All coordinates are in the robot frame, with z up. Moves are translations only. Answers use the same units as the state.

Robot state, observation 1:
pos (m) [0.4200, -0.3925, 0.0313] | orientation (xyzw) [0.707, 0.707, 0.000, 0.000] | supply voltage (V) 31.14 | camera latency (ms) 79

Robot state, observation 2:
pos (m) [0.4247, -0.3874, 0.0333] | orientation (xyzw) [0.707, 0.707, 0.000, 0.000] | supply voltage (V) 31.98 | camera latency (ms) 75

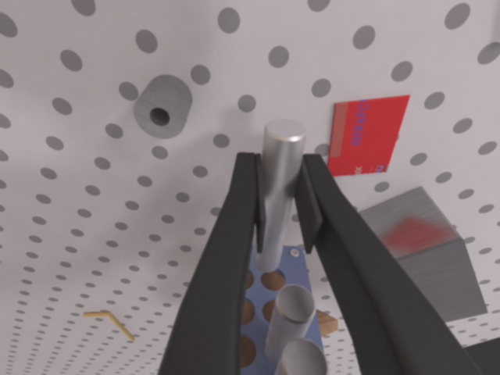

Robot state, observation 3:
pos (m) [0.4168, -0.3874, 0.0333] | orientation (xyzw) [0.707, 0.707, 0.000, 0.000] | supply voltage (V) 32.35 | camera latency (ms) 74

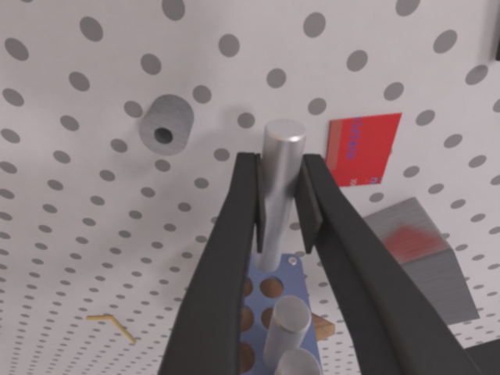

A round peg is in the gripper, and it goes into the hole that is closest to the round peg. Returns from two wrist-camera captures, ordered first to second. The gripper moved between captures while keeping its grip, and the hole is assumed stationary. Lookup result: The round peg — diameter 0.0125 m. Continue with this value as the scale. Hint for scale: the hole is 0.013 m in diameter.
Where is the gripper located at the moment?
[0.4168, -0.3874, 0.0333]
